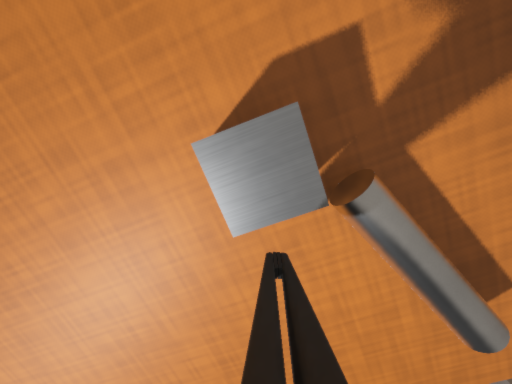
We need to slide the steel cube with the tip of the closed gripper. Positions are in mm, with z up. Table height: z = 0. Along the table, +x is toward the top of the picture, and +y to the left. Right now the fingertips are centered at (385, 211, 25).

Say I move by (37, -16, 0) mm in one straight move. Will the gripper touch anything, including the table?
Yes

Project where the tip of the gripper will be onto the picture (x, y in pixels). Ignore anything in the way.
(308, 194)
